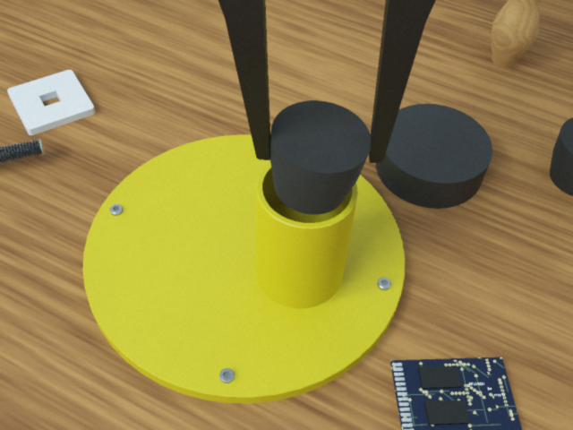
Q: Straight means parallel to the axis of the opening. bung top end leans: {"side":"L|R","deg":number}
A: {"side":"R","deg":4}
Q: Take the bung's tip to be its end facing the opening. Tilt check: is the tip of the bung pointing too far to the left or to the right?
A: left
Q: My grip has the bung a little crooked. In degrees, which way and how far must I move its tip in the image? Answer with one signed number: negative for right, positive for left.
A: -4°
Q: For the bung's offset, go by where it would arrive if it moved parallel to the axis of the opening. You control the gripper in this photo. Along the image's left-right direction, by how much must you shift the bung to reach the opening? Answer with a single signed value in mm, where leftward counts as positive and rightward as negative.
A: +1 mm
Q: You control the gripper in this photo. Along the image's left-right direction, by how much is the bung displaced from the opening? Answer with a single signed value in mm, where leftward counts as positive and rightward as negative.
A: -1 mm
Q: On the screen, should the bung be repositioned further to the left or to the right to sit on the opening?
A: It should be repositioned further to the left.
